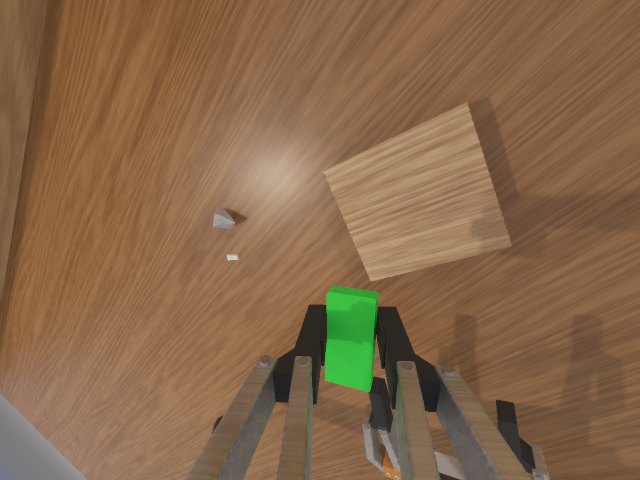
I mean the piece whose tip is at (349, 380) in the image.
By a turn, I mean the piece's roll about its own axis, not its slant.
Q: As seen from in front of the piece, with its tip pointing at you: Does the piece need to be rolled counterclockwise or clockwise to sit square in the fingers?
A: clockwise
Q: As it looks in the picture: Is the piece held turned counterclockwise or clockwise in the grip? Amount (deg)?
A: clockwise, 14°
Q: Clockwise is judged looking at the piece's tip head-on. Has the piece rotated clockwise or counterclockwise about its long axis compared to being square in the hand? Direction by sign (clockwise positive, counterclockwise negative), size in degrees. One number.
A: -14
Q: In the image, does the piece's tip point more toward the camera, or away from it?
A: away
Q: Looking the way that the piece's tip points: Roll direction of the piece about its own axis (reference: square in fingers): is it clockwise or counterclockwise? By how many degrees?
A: clockwise, 14°
